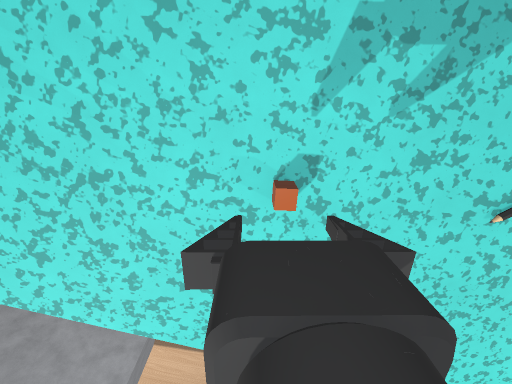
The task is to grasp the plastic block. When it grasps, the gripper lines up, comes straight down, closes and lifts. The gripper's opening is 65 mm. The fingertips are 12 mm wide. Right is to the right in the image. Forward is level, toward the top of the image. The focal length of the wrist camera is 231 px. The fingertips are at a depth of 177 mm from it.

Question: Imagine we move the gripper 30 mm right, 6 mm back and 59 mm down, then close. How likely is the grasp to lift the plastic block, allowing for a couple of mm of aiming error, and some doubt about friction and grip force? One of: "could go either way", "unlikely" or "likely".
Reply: could go either way

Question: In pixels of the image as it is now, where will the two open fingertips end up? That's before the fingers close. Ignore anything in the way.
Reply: (273, 200) and (337, 200)

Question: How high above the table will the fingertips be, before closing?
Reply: 14 mm
